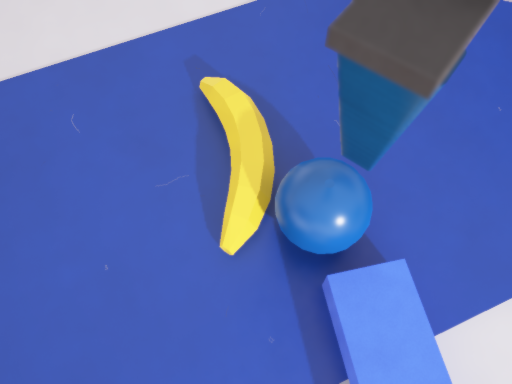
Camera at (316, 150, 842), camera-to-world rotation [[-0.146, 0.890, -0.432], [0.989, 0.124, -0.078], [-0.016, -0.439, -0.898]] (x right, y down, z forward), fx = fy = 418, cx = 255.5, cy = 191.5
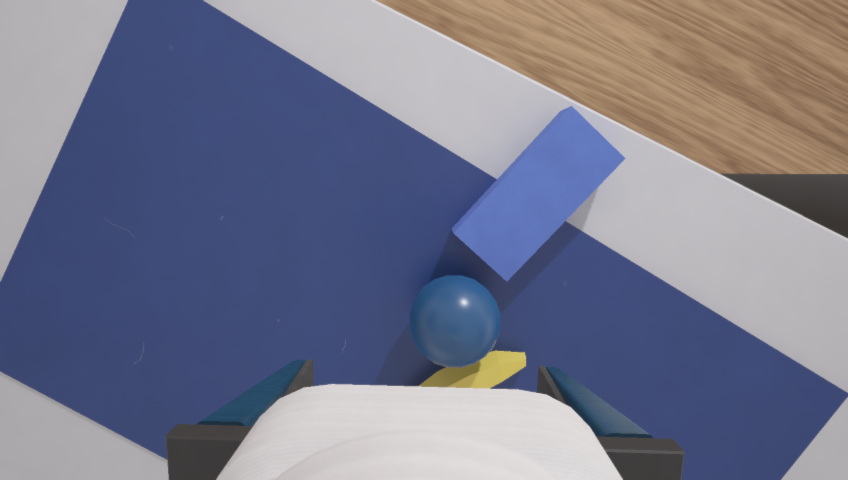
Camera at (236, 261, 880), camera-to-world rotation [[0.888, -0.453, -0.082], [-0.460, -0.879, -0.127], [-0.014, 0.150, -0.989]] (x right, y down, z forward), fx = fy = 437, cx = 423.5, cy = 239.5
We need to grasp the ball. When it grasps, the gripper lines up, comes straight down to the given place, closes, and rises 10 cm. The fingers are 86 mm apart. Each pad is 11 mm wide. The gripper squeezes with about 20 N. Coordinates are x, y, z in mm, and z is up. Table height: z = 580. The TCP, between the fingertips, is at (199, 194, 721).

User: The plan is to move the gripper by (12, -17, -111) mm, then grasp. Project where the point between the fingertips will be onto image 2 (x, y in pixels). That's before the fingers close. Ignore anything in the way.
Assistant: (456, 309)

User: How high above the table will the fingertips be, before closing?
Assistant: 31 mm

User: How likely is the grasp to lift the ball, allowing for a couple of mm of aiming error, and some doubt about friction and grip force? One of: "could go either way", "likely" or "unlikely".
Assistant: likely

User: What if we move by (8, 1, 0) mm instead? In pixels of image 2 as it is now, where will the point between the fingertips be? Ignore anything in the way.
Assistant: (442, 363)

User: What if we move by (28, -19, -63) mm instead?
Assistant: (490, 329)

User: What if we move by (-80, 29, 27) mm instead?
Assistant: (169, 443)

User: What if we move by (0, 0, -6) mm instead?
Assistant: (425, 369)

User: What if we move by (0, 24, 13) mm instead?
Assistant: (392, 333)

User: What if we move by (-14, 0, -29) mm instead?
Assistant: (397, 359)

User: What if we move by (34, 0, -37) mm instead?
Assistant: (491, 307)

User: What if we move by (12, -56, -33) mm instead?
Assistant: (502, 432)
